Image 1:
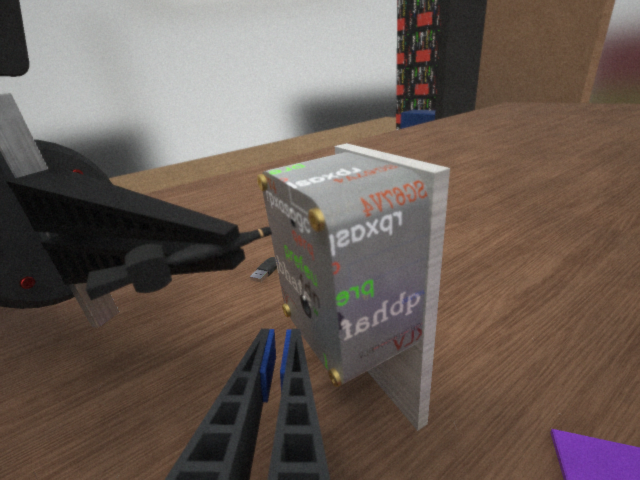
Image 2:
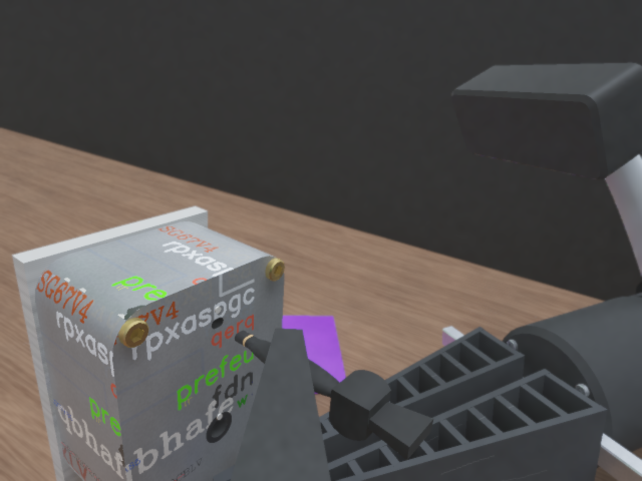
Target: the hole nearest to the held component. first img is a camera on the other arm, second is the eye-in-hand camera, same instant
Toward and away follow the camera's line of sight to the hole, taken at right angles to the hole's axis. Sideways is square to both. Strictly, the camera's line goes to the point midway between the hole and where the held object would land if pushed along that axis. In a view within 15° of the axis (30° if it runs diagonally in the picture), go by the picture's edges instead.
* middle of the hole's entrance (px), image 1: [293, 223]
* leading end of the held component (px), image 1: [269, 230]
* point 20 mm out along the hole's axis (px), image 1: [239, 239]
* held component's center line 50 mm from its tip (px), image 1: [109, 279]
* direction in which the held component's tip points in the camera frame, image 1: [0.88, -0.30, 0.38]
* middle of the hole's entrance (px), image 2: [217, 323]
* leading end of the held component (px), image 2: [239, 335]
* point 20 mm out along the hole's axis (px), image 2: [269, 352]
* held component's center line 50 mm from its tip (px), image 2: [399, 427]
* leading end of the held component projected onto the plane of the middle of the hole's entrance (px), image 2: [217, 323]
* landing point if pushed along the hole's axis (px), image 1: [293, 223]
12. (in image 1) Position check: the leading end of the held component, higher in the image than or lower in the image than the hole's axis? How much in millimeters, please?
0 mm
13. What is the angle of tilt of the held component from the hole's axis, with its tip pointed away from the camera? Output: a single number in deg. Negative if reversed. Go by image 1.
0
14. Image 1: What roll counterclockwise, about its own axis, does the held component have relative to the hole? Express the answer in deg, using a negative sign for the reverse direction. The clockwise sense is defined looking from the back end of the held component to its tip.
0
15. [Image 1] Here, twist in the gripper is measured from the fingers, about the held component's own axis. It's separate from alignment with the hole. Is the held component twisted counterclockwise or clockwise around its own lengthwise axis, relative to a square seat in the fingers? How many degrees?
0°
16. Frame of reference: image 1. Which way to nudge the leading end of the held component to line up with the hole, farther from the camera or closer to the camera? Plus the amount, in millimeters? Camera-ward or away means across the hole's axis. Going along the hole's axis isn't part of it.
0 mm
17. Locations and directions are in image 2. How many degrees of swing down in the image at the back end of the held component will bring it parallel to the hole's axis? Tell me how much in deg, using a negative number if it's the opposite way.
0
